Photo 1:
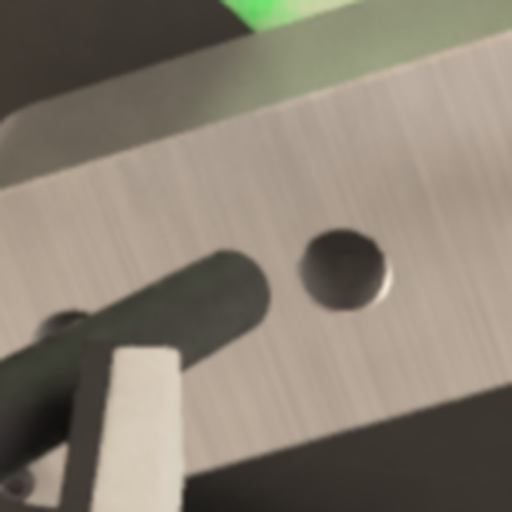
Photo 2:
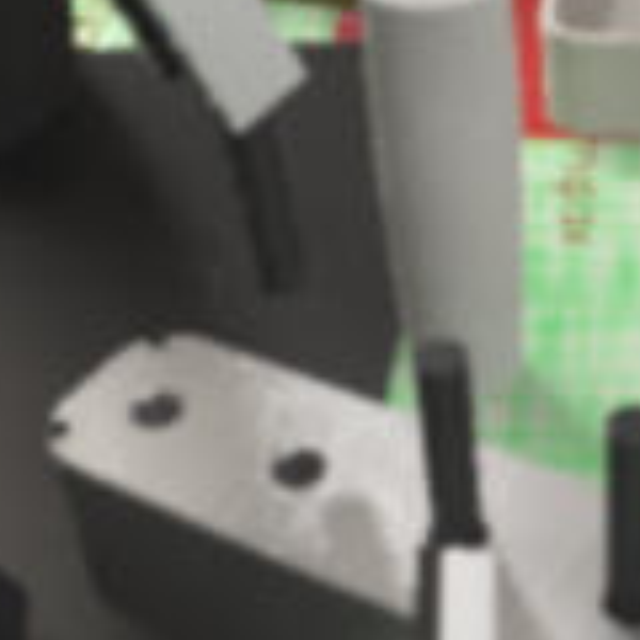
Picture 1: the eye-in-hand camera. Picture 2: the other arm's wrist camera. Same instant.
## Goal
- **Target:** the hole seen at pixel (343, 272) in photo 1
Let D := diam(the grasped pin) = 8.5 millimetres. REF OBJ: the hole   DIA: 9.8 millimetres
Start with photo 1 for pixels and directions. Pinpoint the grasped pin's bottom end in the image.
(230, 292)
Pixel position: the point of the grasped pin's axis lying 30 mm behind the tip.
(71, 380)
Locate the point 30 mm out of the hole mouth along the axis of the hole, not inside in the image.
(329, 385)
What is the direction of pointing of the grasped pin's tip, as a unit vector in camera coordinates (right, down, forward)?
[0.40, -0.17, 0.90]
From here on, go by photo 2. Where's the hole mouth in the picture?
(298, 468)
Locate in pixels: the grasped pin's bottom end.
(286, 288)
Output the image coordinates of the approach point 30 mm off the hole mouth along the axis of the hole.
(273, 329)
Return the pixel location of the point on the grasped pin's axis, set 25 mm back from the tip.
(251, 142)
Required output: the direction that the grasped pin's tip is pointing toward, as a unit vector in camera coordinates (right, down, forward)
[0.20, 0.92, 0.32]
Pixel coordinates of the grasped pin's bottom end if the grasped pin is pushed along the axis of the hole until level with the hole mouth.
(308, 417)
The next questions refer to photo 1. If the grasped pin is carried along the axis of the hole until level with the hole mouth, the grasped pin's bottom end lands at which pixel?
(256, 195)
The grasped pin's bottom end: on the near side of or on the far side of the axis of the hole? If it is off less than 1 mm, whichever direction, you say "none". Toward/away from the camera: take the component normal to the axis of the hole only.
near side
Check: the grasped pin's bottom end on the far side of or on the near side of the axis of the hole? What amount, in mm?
near side, 7.0 mm
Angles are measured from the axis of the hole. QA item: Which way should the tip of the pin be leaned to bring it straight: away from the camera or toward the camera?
The tip should be leaned 2.7° toward the camera.
